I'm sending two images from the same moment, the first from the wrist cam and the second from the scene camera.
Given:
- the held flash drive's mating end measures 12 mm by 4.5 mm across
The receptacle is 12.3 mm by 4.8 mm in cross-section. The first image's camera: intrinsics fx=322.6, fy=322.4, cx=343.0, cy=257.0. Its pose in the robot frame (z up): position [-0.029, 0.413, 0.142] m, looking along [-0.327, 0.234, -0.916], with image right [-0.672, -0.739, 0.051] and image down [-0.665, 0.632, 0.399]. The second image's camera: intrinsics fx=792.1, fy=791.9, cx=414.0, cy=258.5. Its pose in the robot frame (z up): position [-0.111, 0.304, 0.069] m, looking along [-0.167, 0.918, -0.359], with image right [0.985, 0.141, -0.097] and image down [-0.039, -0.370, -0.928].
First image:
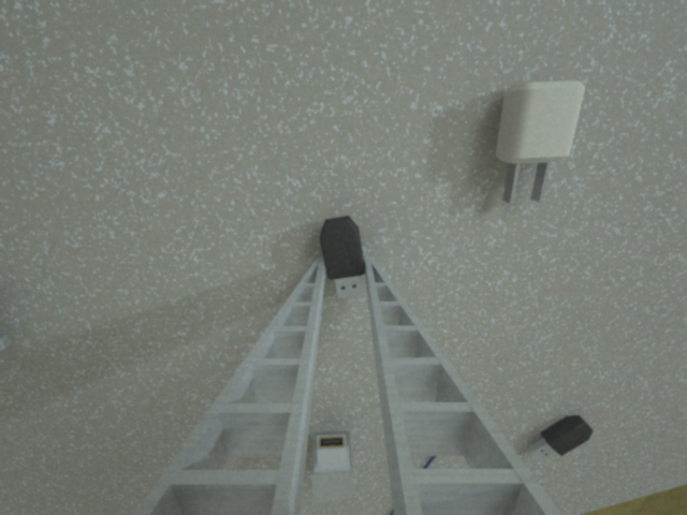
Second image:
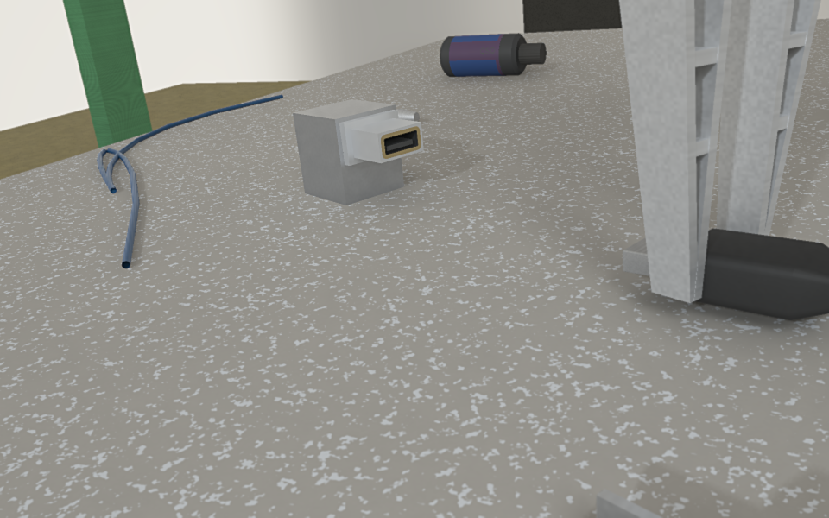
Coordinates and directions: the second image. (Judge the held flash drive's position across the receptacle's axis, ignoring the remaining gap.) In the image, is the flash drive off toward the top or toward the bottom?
Bottom

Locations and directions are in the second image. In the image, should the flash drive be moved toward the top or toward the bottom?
Top

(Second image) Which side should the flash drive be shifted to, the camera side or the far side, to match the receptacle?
The far side, 6.4 mm.

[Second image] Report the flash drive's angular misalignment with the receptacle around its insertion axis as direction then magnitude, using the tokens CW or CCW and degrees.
CW 3

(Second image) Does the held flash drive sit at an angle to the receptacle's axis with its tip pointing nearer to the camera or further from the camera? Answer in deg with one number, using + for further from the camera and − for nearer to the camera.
-8

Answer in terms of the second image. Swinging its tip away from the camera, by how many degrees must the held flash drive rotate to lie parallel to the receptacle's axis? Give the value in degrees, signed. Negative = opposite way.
8

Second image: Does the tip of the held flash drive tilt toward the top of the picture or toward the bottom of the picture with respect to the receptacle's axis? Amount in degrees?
Down, 4°

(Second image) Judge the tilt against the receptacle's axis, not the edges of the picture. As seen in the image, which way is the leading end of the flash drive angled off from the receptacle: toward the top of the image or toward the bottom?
bottom
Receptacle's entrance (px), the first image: (331, 441)
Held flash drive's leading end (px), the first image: (350, 294)
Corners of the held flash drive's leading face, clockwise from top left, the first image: (338, 294), (362, 290), (363, 295), (338, 299)
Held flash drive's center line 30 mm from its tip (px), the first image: (340, 237)
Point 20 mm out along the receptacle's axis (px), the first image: (330, 416)
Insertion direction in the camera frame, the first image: [0.01, 0.92, 0.40]
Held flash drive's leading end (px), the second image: (636, 252)
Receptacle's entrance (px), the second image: (401, 142)
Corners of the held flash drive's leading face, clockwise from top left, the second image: (622, 250), (649, 234), (649, 254), (621, 271)
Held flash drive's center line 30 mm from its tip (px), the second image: (793, 278)
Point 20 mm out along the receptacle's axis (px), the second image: (448, 150)
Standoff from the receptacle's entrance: 87.5 mm
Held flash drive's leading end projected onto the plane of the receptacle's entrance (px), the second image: (374, 187)
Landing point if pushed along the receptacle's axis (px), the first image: (350, 424)
